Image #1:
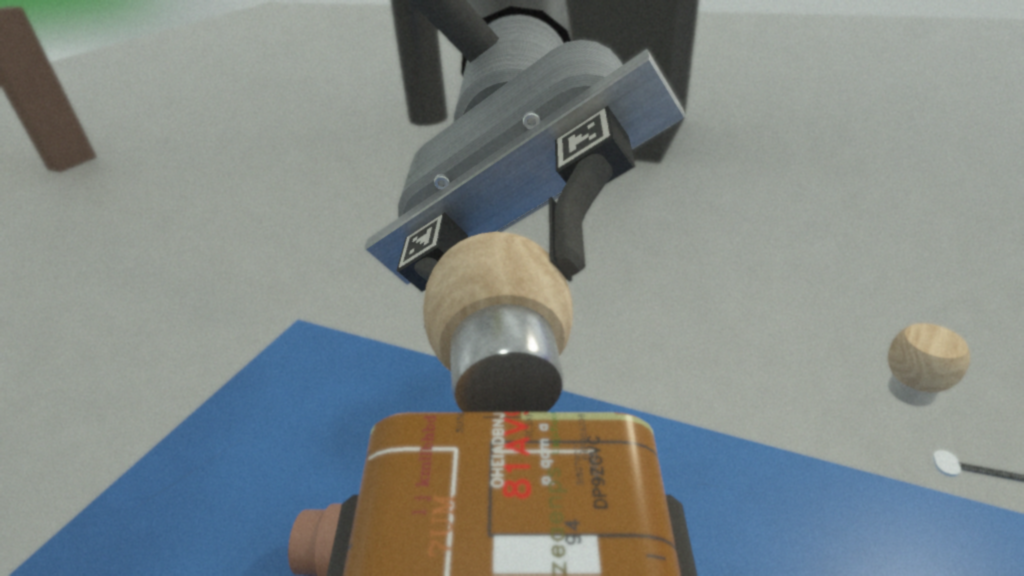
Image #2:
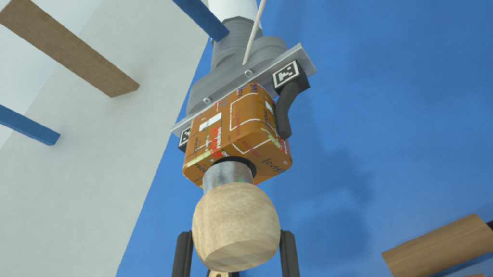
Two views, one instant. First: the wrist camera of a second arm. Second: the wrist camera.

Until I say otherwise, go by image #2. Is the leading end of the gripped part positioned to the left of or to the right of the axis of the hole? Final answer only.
Left
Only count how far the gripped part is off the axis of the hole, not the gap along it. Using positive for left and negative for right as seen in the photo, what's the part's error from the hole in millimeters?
+2.9 mm
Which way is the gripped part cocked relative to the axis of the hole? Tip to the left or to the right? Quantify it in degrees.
Left, 10 deg
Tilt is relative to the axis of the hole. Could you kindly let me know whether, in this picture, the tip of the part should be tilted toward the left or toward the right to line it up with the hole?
The tip should be tilted toward the right.
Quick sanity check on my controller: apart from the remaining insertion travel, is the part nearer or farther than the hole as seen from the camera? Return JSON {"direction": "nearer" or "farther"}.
{"direction": "nearer"}
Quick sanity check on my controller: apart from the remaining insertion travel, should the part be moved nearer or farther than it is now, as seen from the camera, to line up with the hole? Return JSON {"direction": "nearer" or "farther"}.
{"direction": "farther"}
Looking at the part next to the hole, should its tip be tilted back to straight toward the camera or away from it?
Its tip should be tilted back away from the camera.
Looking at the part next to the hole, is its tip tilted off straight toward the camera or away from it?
Its tip is tilted off toward the camera.
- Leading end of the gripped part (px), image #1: x=508, y=391
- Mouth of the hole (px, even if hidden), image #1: x=525, y=459
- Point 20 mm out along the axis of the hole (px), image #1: x=524, y=375
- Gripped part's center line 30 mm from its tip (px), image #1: x=496, y=297
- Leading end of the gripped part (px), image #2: x=227, y=176
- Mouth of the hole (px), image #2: x=233, y=172
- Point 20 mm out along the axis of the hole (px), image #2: x=232, y=205
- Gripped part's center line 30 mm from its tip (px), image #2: x=237, y=238
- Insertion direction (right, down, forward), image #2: [-0.02, -0.68, 0.73]
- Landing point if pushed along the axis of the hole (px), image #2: x=227, y=160
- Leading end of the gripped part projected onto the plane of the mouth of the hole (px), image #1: x=508, y=436
